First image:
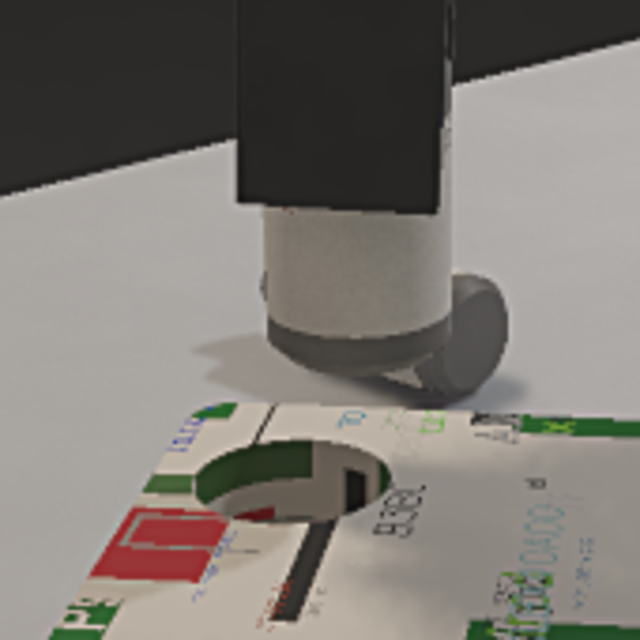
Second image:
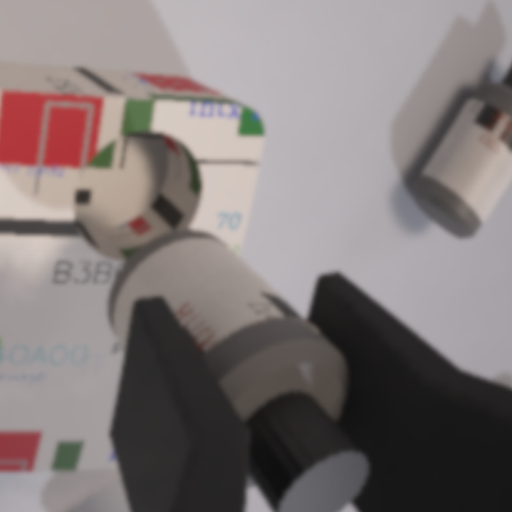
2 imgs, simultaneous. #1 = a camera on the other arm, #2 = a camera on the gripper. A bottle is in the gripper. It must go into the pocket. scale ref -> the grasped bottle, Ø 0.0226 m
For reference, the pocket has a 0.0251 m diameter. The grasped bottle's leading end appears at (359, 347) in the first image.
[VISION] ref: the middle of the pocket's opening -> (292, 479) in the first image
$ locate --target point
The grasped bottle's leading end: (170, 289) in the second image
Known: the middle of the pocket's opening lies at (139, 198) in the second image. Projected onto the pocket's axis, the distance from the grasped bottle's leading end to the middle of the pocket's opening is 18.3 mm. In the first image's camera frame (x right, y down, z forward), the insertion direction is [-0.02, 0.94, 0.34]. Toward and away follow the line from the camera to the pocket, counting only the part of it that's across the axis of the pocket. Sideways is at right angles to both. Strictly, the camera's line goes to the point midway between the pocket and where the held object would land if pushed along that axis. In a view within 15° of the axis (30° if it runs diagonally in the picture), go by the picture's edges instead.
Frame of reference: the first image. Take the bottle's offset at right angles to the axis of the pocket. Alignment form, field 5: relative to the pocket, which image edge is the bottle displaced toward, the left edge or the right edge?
Right edge
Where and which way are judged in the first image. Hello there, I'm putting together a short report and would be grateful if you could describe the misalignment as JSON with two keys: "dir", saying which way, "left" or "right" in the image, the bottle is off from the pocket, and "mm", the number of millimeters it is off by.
{"dir": "right", "mm": 8.8}
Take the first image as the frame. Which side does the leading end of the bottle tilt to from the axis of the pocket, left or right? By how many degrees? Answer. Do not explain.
0°
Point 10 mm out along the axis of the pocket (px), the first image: (290, 407)
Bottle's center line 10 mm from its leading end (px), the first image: (358, 271)
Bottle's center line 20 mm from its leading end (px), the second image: (220, 353)
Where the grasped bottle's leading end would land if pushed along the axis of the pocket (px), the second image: (134, 243)
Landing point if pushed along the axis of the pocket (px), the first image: (362, 480)
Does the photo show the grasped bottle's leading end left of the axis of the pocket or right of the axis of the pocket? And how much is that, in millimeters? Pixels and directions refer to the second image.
6.1 mm left
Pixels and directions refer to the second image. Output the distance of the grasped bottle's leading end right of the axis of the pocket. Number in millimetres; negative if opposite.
-6.1
